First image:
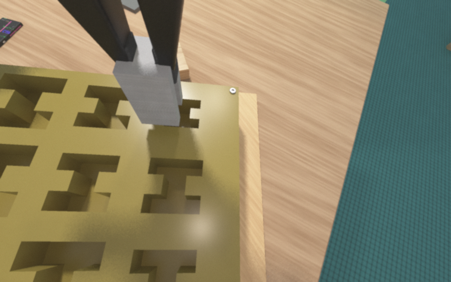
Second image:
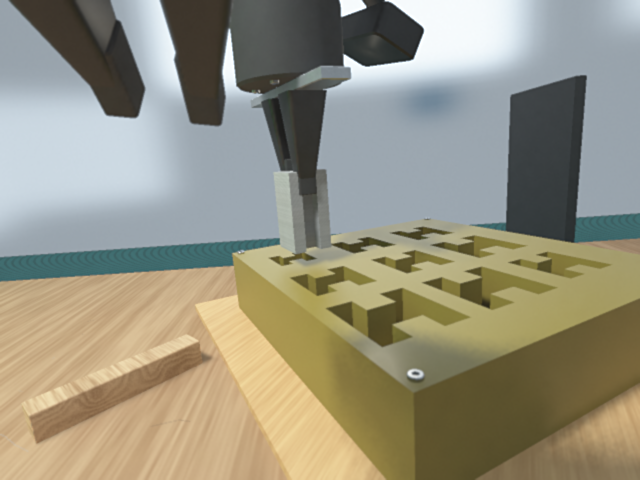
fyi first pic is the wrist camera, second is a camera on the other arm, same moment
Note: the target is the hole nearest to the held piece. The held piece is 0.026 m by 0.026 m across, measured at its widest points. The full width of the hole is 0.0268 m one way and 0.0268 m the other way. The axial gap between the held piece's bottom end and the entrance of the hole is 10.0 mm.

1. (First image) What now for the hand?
Move the held piece 14 mm to the right and 1 mm away from the viewer. Then push it straight in.
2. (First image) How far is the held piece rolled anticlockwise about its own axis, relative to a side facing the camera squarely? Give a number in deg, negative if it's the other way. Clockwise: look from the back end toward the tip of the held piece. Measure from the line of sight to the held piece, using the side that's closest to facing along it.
-23
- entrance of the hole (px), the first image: (183, 112)
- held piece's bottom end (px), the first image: (163, 109)
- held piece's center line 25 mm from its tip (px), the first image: (156, 88)
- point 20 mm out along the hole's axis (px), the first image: (180, 97)
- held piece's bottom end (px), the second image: (305, 246)
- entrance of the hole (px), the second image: (292, 258)
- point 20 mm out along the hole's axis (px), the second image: (289, 230)
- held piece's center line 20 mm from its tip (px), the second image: (303, 217)
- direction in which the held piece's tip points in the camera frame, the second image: [0.07, 0.97, 0.22]
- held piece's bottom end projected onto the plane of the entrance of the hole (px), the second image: (306, 261)
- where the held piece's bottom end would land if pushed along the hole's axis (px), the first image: (165, 116)
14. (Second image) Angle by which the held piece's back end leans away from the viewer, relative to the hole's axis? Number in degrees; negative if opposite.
0
